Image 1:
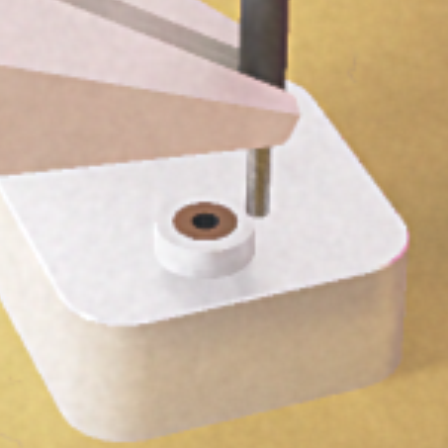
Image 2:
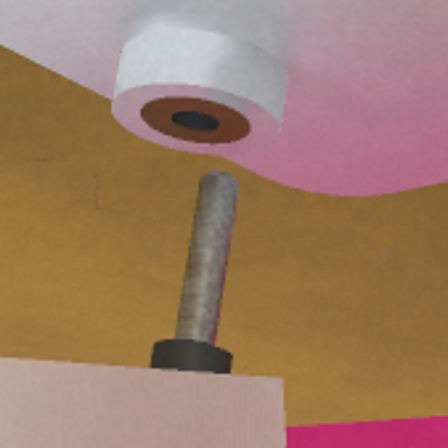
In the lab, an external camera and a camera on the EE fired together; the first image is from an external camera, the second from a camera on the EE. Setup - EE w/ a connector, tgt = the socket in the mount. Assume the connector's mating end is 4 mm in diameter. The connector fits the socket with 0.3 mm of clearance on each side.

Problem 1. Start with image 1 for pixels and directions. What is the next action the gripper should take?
Shift the connector 8.4 mm left and 0.7 mm away from the camera. Then push it straight in.
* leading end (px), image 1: (257, 213)
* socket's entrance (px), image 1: (205, 221)
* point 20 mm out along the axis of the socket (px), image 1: (206, 119)
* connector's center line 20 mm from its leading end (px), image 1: (261, 111)
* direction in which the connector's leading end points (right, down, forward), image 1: [-0.03, 0.83, 0.56]
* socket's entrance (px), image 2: (195, 120)
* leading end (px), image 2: (220, 176)
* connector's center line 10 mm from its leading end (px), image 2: (205, 271)
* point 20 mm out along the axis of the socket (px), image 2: (162, 321)
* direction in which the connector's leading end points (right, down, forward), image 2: [0.15, -0.92, 0.36]
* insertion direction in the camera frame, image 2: [0.14, -0.92, 0.37]
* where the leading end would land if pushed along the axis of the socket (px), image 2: (223, 155)
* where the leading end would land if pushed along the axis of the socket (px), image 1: (257, 224)
